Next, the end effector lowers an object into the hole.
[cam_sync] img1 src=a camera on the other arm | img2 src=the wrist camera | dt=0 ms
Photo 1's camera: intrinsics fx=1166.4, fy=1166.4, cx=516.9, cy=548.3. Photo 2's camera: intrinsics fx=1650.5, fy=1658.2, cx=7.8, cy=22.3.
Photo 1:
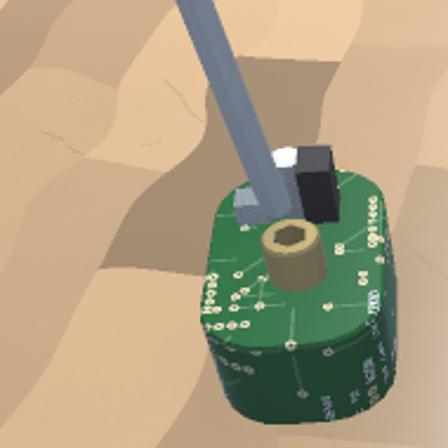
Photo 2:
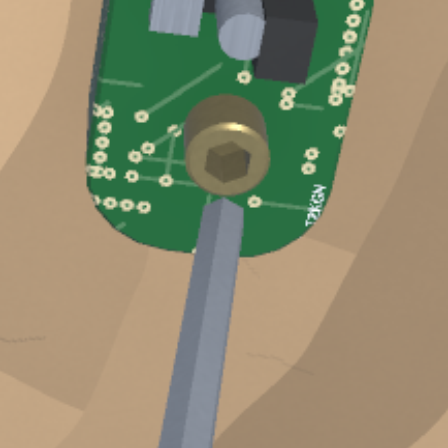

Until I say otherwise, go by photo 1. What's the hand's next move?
Tilt the object's back end 7.2° right and 4.3° towards the camera, pivoting on its tip. Roll it 9.3° clockwise, as seen from its back end. Shift the object 0.7 mm right and 2.3 mm away from the camera. Then push it straight in.
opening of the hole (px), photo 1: (289, 235)
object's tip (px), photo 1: (277, 211)
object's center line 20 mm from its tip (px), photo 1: (217, 58)
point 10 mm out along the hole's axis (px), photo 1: (273, 168)
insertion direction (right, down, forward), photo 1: [0.04, 0.61, 0.79]
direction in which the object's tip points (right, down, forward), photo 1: [0.18, 0.63, 0.75]
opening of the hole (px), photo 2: (227, 162)
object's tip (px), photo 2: (223, 216)
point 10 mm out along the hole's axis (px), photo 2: (233, 221)
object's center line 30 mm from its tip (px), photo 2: (191, 412)
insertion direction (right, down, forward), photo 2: [0.07, -0.44, 0.90]
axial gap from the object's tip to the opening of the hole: 5.5 mm
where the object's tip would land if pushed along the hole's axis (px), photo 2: (220, 183)
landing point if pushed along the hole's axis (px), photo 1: (286, 247)
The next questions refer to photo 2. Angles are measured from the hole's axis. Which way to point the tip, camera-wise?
Toward the camera.
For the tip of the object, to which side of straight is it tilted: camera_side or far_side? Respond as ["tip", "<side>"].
["tip", "far_side"]
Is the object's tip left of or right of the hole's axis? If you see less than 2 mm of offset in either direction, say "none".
none
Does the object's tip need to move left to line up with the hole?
no
